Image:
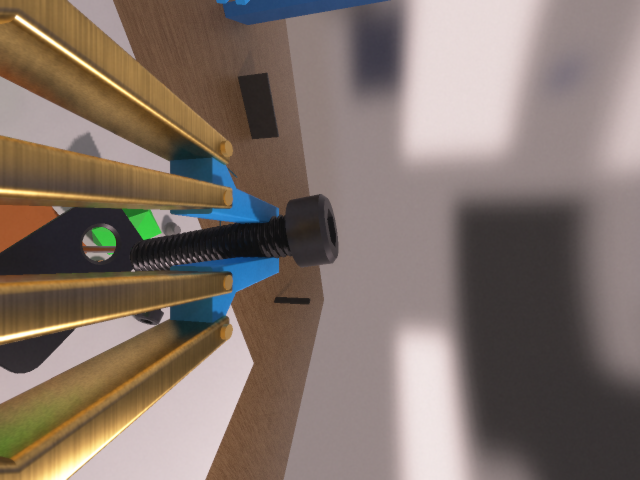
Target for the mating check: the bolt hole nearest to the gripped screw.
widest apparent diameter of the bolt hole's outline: 35 px
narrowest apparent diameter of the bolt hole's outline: 34 px
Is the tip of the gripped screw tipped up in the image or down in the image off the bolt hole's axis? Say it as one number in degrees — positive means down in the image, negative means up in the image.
+9
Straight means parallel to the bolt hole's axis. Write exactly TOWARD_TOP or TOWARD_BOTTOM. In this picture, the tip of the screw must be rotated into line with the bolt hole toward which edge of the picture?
TOWARD_TOP
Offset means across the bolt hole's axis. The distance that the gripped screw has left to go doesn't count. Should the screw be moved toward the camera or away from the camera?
away from the camera
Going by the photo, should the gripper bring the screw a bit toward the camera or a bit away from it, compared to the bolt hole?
A bit away from the camera, 11.6 mm.
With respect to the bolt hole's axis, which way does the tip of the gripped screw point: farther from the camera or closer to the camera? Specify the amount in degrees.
1° farther
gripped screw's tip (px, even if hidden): (145, 258)
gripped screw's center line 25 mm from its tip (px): (186, 251)
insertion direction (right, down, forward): [-0.98, 0.00, 0.20]
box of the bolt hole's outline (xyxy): [83, 226, 118, 261]
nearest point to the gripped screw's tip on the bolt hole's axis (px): (163, 244)
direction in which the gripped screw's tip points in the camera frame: [-0.96, 0.15, 0.22]
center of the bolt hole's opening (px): (102, 244)
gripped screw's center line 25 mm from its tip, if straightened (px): (187, 259)
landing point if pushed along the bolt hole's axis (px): (80, 257)
